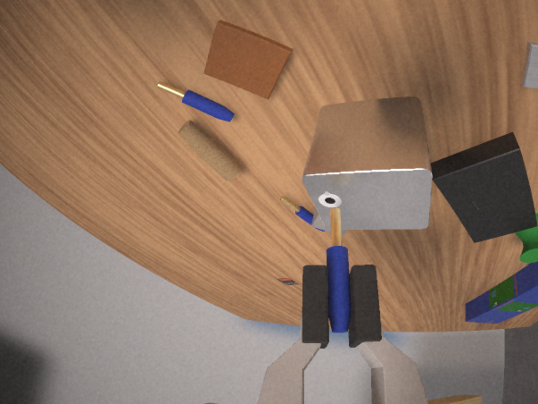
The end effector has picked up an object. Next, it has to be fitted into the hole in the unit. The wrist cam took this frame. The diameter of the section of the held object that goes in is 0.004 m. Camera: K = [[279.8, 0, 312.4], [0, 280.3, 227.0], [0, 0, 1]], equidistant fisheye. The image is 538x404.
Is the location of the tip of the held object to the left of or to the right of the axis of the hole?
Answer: right
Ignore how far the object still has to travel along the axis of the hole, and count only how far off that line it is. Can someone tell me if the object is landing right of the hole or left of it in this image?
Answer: It's landing right of it.
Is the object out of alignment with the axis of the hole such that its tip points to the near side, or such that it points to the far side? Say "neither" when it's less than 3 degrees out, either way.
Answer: neither
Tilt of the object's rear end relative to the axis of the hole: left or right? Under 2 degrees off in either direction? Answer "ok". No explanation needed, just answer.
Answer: right
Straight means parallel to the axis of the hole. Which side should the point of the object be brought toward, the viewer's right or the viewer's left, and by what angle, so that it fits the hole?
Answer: The viewer's right, 10°
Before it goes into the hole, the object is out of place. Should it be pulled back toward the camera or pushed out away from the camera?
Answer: Pushed out
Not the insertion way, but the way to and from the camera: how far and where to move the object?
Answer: 3.8 mm farther from the camera
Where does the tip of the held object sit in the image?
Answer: (335, 209)
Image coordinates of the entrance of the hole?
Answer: (330, 200)
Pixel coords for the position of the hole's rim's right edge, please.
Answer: (335, 201)
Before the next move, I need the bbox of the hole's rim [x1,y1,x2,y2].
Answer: [324, 197, 335, 203]
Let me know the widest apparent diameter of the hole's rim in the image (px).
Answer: 11
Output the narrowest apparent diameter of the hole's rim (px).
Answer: 6
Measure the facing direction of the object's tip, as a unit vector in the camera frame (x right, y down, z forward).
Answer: [0.00, -0.86, 0.50]
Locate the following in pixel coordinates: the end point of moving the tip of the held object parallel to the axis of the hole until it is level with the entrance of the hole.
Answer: (337, 196)
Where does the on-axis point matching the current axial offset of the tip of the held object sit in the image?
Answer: (327, 213)
